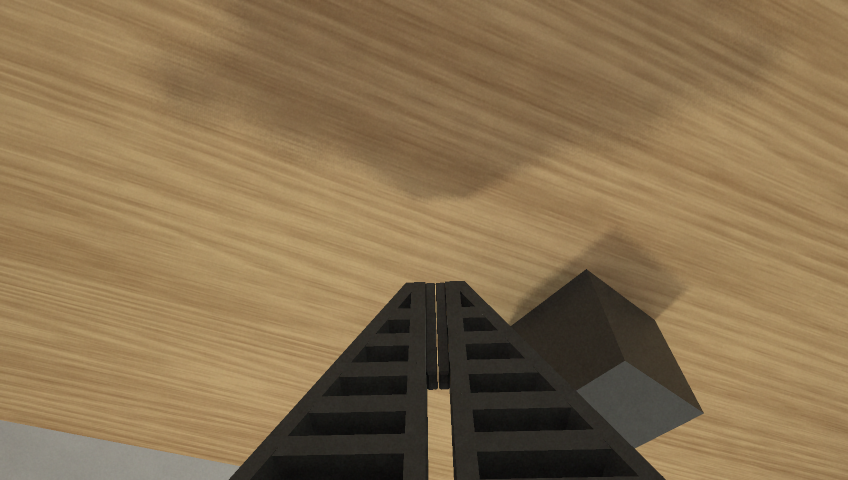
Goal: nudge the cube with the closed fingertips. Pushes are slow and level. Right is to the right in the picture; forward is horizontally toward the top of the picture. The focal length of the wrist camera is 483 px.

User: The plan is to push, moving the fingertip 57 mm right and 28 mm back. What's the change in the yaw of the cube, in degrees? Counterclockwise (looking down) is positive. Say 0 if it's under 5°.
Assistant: -45

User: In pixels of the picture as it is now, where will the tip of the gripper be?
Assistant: (637, 362)

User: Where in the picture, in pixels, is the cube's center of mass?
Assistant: (593, 367)

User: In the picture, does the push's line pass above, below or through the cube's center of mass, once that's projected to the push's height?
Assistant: Above it
